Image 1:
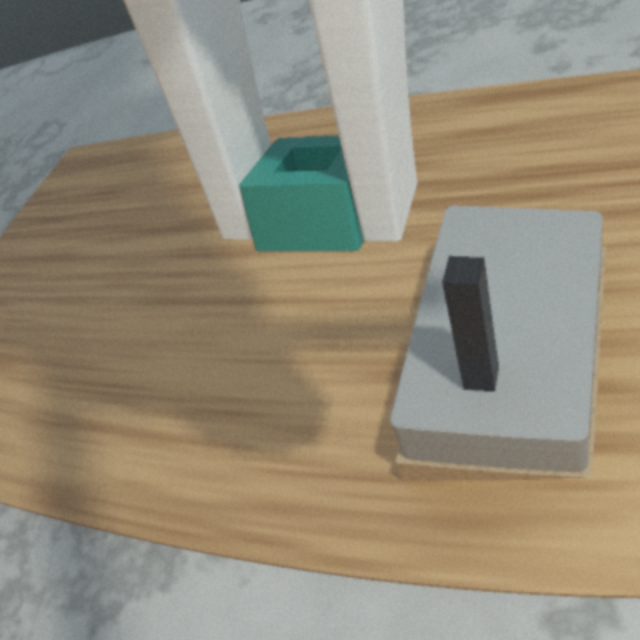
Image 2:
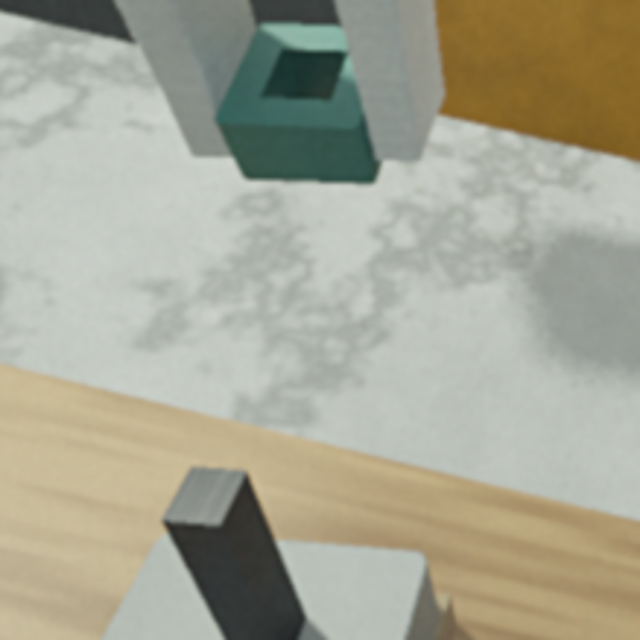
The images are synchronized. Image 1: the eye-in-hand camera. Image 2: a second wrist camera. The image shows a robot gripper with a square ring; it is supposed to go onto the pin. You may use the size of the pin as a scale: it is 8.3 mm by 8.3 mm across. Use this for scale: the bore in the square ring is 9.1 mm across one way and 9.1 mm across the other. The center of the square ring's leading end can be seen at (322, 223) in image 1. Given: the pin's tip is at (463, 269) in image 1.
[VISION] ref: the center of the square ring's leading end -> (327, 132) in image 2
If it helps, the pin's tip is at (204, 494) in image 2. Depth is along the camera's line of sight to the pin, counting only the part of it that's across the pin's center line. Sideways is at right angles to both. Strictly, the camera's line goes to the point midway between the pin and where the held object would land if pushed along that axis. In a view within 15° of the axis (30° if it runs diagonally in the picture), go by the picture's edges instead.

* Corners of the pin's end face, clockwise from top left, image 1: (448, 255), (484, 257), (479, 284), (441, 282)
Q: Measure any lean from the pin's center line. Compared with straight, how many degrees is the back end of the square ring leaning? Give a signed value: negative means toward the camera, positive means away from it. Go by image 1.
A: +13°
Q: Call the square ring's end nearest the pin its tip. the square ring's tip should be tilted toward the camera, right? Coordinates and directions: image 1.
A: no
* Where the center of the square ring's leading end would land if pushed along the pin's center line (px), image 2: (376, 334)
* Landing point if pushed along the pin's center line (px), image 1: (370, 373)
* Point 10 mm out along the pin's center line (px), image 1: (458, 237)
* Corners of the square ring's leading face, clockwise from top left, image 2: (282, 83), (405, 88), (376, 187), (240, 181)
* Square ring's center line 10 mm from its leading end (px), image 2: (309, 83)
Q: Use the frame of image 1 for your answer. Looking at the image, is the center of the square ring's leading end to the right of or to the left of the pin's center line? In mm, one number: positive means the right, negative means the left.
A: -24.4
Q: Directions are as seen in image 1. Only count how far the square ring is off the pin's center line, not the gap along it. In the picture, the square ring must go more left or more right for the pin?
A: More right
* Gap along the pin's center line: 41.1 mm
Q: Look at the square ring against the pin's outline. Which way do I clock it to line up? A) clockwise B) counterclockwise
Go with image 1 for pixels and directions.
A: A
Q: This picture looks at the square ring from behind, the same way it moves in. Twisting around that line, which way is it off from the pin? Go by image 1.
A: Counterclockwise.
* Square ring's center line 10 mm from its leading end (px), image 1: (311, 168)
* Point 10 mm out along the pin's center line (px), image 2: (184, 450)
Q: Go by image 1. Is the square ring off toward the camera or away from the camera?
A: toward the camera
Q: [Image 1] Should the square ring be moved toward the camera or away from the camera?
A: away from the camera
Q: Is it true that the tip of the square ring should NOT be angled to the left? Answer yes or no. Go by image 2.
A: no
